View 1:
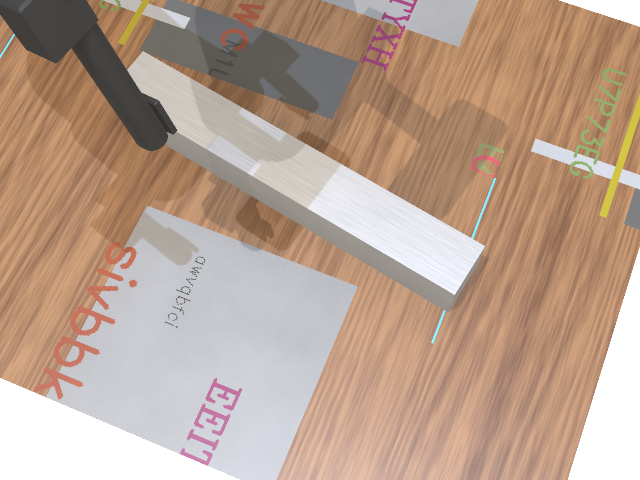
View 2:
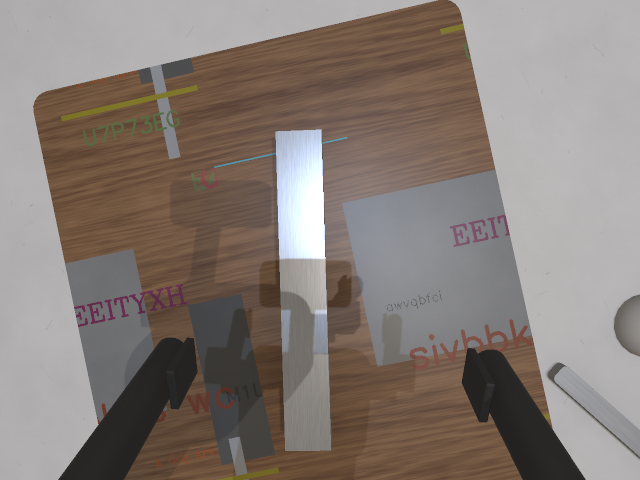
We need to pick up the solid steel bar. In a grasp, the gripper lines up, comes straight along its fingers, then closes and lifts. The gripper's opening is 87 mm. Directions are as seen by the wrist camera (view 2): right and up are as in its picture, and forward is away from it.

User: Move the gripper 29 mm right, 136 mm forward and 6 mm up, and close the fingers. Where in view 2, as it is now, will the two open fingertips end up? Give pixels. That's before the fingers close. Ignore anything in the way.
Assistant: (303, 287) and (432, 291)

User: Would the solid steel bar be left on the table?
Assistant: Yes.
